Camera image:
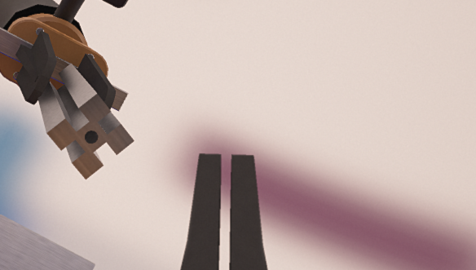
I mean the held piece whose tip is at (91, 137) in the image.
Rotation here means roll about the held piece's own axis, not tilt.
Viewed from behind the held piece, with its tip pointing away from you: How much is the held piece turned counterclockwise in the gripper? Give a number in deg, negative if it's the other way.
+25

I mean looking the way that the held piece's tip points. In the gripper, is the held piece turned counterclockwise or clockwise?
counterclockwise

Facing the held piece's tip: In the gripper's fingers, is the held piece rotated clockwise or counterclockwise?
clockwise

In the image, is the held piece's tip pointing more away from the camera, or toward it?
toward

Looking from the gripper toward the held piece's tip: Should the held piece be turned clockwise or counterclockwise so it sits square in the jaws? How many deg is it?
25° clockwise
